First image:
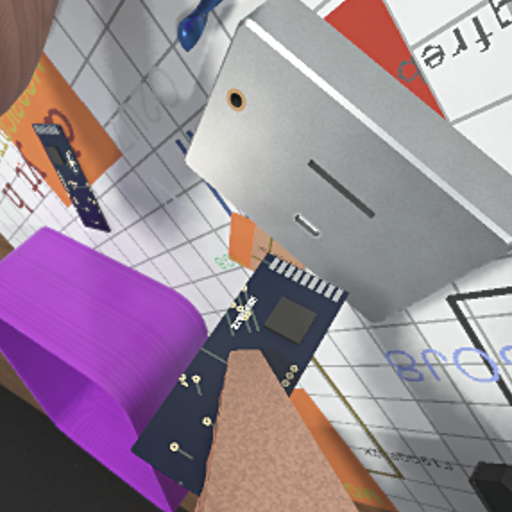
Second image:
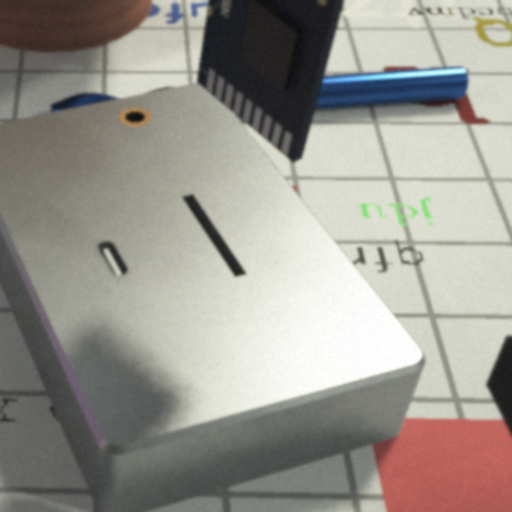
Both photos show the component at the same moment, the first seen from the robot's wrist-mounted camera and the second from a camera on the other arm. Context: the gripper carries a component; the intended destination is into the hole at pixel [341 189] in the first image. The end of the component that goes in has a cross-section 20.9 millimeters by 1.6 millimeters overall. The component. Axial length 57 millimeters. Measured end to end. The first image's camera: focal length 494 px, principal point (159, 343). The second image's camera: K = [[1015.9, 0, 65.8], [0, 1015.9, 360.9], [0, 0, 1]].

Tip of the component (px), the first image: (307, 273)
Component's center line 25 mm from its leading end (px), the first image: (256, 353)
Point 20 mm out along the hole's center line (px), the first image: (300, 236)
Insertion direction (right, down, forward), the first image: [0.63, -0.69, 0.37]
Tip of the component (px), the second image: (247, 120)
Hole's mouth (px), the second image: (213, 233)
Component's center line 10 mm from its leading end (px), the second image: (259, 60)
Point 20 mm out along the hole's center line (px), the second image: (225, 131)
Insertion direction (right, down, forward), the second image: [0.02, 0.67, 0.74]
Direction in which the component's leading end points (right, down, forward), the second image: [-0.02, 0.61, 0.79]
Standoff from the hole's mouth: 27 mm
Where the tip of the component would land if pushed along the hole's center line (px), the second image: (228, 260)
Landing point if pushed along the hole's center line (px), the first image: (360, 207)
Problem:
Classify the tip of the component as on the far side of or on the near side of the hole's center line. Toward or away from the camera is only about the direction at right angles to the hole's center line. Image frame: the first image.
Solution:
Far side
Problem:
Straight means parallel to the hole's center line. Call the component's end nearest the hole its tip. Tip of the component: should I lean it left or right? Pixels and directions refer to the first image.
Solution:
Right.
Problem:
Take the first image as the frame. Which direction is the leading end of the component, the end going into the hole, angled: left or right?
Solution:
left
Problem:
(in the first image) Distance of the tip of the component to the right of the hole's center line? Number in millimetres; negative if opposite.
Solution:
7
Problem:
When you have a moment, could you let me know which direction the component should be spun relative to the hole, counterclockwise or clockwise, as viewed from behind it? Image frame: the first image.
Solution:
Clockwise
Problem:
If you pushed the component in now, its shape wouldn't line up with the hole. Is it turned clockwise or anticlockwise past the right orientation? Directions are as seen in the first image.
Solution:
It's turned anticlockwise past it.
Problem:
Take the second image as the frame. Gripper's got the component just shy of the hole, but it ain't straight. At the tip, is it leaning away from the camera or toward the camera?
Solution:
Away
